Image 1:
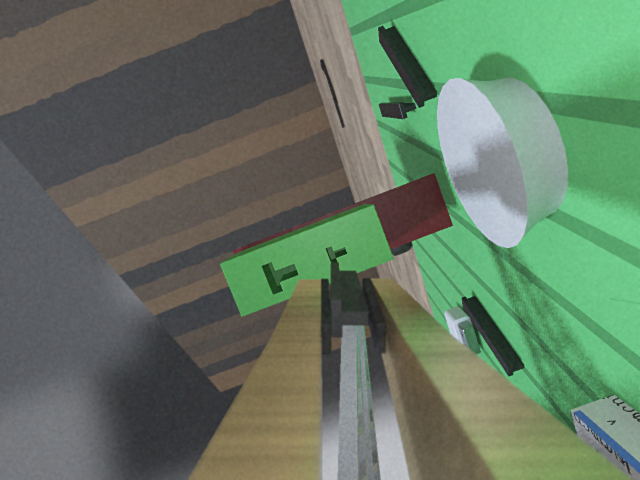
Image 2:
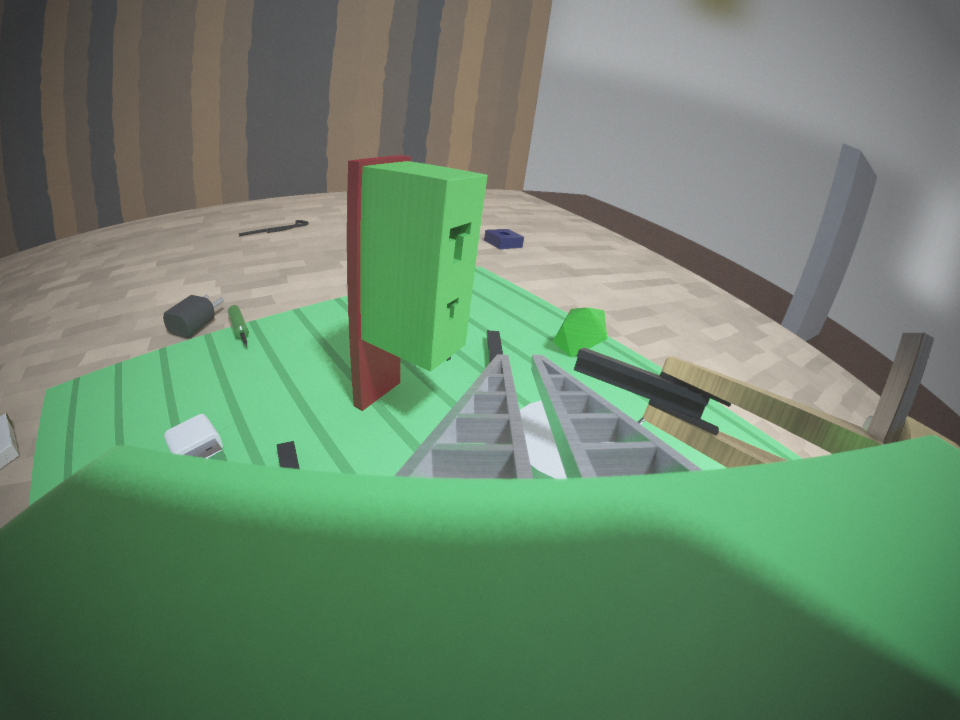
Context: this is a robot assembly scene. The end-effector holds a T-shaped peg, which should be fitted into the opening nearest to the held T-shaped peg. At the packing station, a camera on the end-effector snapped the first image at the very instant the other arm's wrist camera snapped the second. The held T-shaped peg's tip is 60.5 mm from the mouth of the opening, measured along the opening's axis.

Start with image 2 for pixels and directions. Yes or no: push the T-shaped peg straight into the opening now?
No. Turn the T-shaped peg 20° counterclockwise, as seen from its back end. Then guide it straight in.
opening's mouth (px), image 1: x=337, y=253
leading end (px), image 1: x=343, y=274
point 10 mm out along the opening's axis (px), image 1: x=338, y=256
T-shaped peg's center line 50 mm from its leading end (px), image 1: x=348, y=312
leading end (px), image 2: x=577, y=358
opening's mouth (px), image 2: x=452, y=310
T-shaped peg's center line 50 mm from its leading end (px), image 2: x=692, y=402
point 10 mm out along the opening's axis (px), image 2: x=470, y=317
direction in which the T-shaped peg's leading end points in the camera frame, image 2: [-0.86, -0.34, 0.37]
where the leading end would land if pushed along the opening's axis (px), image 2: x=452, y=310
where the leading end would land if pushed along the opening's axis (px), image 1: x=337, y=253
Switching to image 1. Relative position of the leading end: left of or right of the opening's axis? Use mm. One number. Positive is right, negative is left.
-0.1
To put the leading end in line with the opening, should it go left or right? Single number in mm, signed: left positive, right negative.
-0.1
